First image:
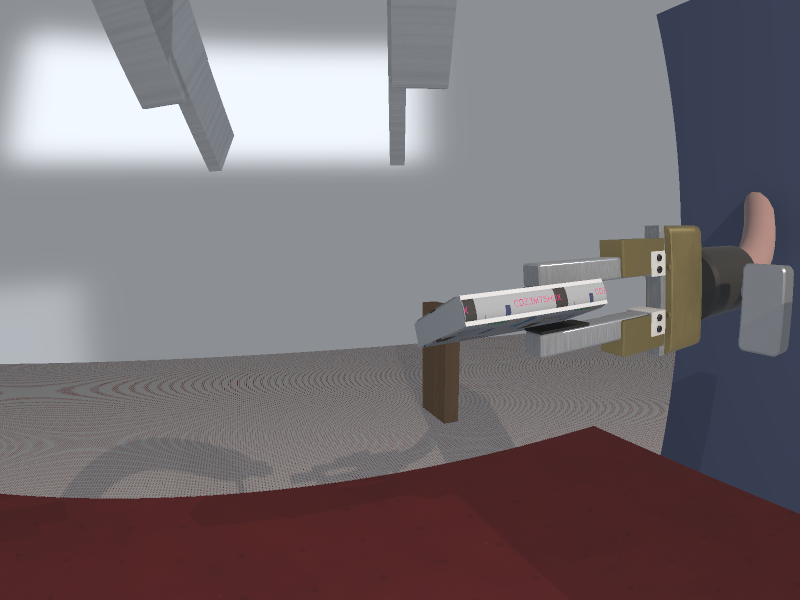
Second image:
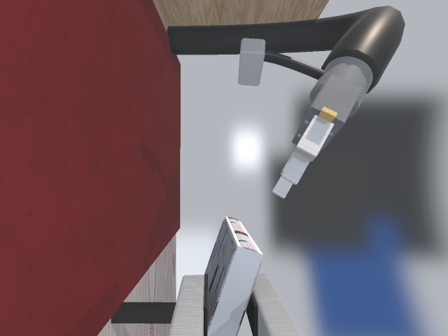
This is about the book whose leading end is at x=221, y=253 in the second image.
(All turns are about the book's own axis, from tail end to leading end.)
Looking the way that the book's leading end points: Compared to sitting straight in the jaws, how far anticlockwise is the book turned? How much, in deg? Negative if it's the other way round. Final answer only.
-19.4
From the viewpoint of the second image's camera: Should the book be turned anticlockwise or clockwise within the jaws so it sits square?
anticlockwise
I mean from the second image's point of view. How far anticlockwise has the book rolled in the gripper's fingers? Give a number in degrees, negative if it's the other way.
-19.4
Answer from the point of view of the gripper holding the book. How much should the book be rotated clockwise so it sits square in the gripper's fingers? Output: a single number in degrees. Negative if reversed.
-19.4
